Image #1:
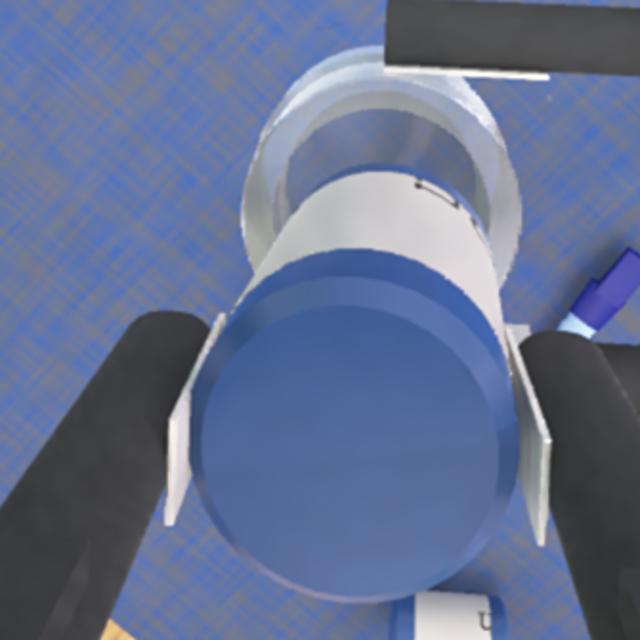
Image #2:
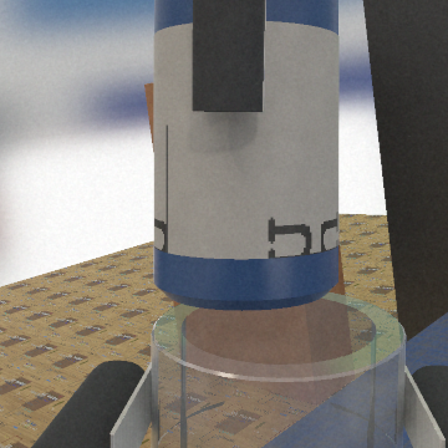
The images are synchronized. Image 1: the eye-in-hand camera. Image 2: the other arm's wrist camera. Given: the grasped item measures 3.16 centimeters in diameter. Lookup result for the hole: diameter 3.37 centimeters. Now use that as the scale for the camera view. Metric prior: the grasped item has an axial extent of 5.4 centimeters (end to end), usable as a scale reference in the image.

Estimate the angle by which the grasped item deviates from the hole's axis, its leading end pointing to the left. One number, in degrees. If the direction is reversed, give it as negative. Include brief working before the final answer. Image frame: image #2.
Leading end at (247, 289)
20 mm back along its center line: (247, 173)
If it were straight, that would be at (248, 174)
The difference has a component of 1.4 px to the left
At about 5.83 px/mm, that's 1.4 / 5.83 = 0.2 mm
Its rear end leans asin(0.2 / 20) = 1° that way, so its leading end points to the right
=> -1

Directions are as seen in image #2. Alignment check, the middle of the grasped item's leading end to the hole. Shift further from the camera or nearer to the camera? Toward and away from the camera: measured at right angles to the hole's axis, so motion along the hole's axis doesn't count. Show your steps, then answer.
Image #2: leading end at (247, 289), hole at (278, 323)
Image #1: leading end at (385, 264), hole at (381, 216)
Let g be the gap along the axis, d the offset away from image #2's camera, and s the offset to the right in image #2
s ≈ -5.6 mm
In image #2 it looks 5.6 mm out along the axis: 0.94 g + 0.34 d + 0.01 s = 5.6
In image #1 it looks 0.7 mm across the axis (right is positive): -1.0 d + 0.02 s = 0.7
Solving: g = 6.3 mm, d = -0.8 mm
=> further

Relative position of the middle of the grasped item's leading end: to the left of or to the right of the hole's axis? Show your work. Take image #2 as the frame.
Leading end at (247, 289), hole at (278, 323)
Gap along the axis ≈ 6.3 mm
Pushed straight in, it lands at (246, 325)
Its miss has a component of 32.0 px to the left
Scale that way ≈ 5.75 px/mm
Offset = 32.0 / 5.75 = 5.6 mm
=> left

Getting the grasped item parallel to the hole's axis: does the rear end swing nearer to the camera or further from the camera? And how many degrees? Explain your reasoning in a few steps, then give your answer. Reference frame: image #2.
If it were straight, the grasped item would be seen about 73° from end-on
It's seen about 77° from end-on
Its rear end leans 77 - 73 = 4° further from the camera, so its leading end points nearer to the camera
=> 4° nearer
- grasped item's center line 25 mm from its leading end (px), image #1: (372, 330)
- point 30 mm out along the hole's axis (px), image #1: (381, 279)
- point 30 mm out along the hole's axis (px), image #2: (281, 152)
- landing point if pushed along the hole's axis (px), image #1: (385, 252)
